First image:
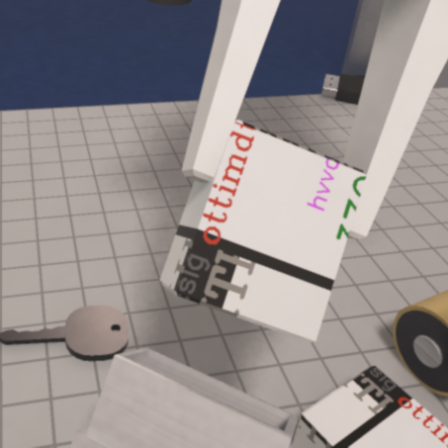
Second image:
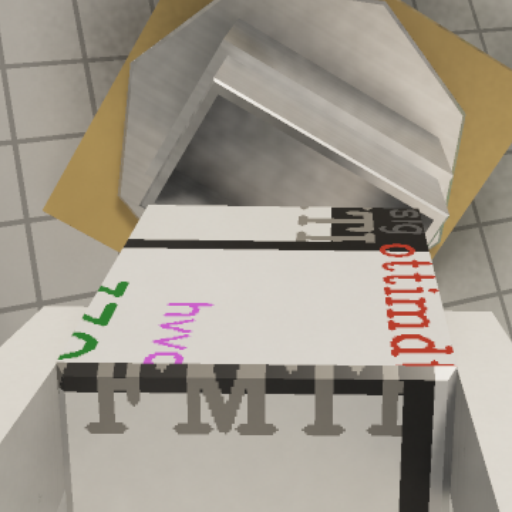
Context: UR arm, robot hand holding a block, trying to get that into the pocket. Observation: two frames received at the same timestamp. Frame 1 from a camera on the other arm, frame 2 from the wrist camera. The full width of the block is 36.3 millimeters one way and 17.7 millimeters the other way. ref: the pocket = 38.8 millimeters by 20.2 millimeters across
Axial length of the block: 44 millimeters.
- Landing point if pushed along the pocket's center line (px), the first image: [209, 384]
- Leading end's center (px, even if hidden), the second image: [284, 265]
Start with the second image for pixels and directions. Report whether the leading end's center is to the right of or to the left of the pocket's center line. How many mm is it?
Left, 0.4 mm
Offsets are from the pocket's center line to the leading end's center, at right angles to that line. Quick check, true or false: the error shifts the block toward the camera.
False
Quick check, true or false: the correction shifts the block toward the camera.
True
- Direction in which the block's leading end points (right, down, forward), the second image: [-0.01, -0.27, 0.96]
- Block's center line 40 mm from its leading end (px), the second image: [260, 430]
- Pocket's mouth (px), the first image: [208, 385]
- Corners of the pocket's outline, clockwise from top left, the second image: [218, 94], [434, 220], [366, 320], [154, 202]
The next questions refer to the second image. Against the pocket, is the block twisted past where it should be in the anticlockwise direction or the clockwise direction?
anticlockwise
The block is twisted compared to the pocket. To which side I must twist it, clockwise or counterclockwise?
Clockwise
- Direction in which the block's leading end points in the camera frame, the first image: [-0.34, 0.93, -0.14]
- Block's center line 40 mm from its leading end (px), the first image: [282, 162]
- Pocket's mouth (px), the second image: [294, 211]
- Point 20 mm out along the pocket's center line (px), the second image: [288, 262]
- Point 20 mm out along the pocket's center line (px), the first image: [235, 305]
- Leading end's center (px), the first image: [233, 312]
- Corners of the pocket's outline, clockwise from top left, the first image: [124, 356], [149, 350], [291, 414], [284, 431]
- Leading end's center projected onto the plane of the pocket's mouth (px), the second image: [290, 219]
